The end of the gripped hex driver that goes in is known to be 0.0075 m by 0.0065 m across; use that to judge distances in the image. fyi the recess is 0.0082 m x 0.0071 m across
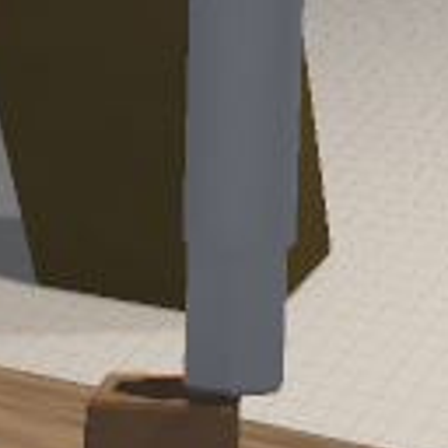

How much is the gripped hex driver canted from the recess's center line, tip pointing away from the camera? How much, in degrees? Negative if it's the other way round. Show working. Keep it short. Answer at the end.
If it were straight, the gripped hex driver would be seen about 79° from end-on
It's seen about 80° from end-on
Its back end leans 80 - 79 = 1° farther from the camera, so its tip points closer to the camera
Final answer: -1
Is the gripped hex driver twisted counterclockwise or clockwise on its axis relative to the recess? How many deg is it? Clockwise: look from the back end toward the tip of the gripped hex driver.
0°
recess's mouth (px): [166, 388]
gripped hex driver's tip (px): [233, 387]
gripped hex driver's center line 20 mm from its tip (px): [243, 90]
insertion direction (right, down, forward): [-0.03, 0.99, 0.12]
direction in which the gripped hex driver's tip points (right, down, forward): [-0.03, 0.99, 0.11]
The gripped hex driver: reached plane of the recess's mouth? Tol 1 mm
yes
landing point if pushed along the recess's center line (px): [233, 390]
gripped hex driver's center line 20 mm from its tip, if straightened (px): [244, 90]
